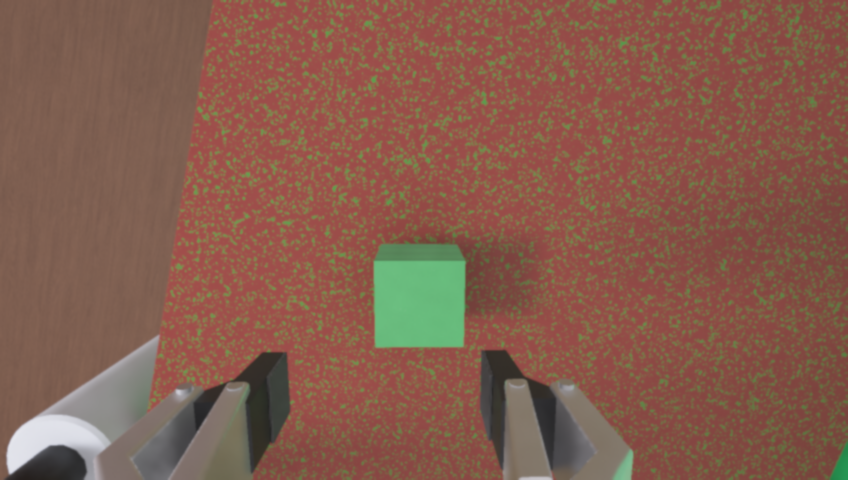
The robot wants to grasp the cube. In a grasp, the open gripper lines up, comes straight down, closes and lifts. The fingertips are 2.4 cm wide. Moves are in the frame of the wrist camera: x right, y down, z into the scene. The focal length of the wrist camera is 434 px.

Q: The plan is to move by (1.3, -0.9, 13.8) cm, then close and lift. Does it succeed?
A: Yes.

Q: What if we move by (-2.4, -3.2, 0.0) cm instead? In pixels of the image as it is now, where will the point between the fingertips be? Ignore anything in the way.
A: (320, 296)

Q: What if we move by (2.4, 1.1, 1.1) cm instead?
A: (446, 398)

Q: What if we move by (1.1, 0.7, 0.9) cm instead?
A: (415, 391)

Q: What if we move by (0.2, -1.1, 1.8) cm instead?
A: (394, 341)
